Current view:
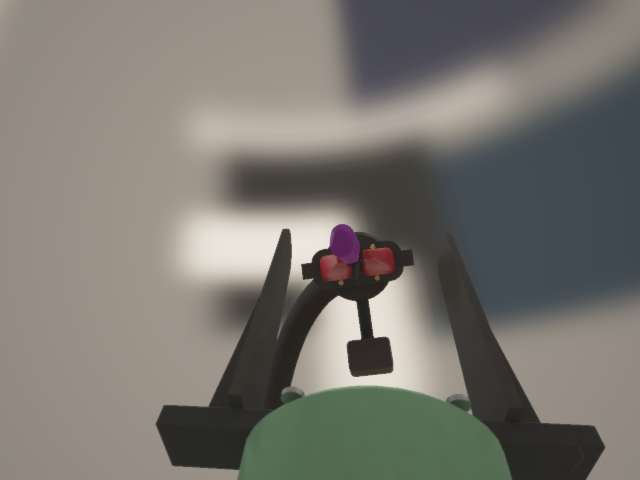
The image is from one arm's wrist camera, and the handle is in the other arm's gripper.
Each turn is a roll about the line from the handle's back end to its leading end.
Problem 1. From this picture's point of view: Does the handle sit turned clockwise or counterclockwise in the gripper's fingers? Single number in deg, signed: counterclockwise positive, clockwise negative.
-14.7

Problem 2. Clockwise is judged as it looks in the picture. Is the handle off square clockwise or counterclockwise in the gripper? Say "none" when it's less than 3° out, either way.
Clockwise

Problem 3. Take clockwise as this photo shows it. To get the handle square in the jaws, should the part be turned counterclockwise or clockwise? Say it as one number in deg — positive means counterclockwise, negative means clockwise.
14.7
